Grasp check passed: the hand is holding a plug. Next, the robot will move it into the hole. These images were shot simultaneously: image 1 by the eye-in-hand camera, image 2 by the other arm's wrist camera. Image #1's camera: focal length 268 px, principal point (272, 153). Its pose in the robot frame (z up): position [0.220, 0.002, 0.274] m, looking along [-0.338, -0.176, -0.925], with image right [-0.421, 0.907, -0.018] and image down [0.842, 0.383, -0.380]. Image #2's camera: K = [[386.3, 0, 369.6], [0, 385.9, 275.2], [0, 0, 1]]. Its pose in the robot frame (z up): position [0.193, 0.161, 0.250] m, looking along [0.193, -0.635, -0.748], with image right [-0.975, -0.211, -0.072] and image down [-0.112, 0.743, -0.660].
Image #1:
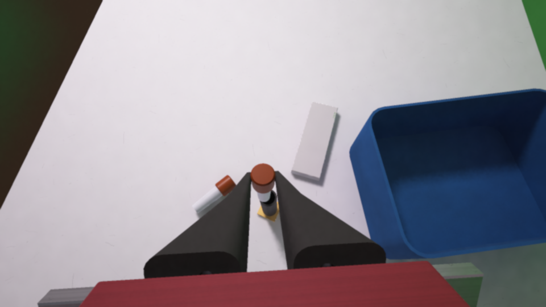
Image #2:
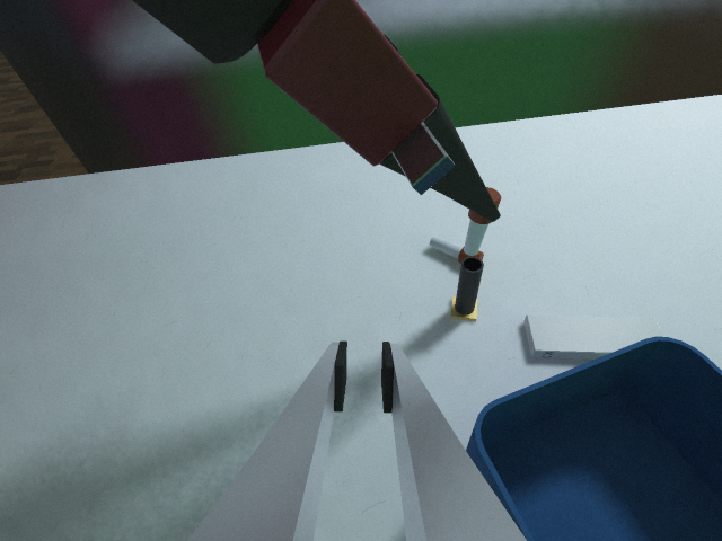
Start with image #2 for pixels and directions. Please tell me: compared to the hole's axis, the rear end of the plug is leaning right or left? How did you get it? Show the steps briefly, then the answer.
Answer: Bottom at (470, 250)
20 mm back along its center line: (477, 228)
If it were straight, that would be at (474, 228)
The difference has a component of 2.8 px right
At about 1.64 px/mm, that's 2.8 / 1.64 = 1.7 mm
Its rear end leans asin(1.7 / 20) = 5° that way, so its bottom points left
Answer: right
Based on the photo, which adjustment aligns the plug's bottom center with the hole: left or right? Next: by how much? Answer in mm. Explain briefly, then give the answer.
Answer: Bottom at (470, 250), hole at (472, 264)
Gap along the axis ≈ 11.0 mm
Pushed straight in, it lands at (468, 261)
Its miss has a component of 4.0 px left
Scale that way ≈ 1.5 px/mm
Offset = 4.0 / 1.5 = 2.7 mm
Answer: right, 2.7 mm
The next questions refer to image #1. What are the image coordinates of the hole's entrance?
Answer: (268, 197)
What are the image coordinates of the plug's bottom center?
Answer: (263, 196)
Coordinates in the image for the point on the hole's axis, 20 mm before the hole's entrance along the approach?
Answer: (267, 191)
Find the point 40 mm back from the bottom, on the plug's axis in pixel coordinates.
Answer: (263, 177)
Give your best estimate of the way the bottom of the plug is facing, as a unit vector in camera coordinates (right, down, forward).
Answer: [-0.02, 0.45, 0.89]
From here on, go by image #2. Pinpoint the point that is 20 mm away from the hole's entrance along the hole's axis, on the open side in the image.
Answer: (476, 243)
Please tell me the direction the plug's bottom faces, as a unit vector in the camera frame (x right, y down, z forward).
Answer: [-0.01, 0.65, 0.76]
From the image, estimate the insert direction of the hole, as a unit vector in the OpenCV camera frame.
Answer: [0.07, 0.66, 0.75]
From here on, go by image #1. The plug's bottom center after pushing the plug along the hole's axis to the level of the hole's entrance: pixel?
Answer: (264, 199)
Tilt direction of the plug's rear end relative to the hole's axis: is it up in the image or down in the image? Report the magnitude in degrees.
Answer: up, 4°
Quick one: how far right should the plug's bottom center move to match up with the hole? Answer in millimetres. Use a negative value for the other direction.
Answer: 2.9
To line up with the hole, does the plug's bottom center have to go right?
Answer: yes
